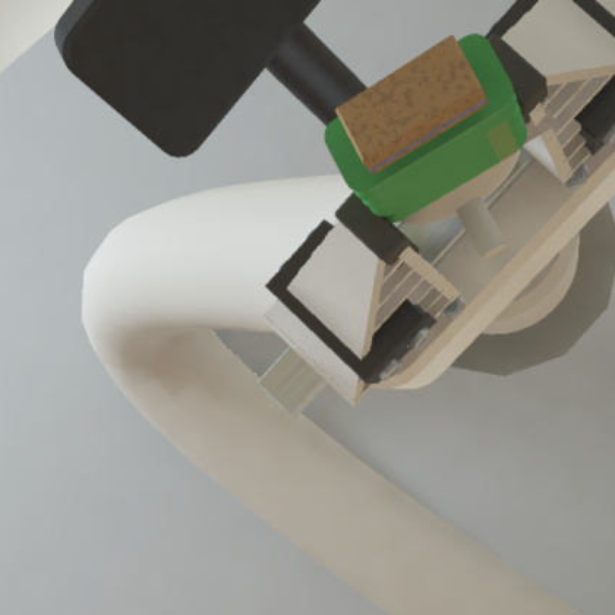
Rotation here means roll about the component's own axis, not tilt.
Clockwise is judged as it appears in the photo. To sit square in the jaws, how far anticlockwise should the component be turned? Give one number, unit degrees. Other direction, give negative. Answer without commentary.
18
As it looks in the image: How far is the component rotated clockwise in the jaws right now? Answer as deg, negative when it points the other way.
18
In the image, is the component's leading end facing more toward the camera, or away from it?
Toward
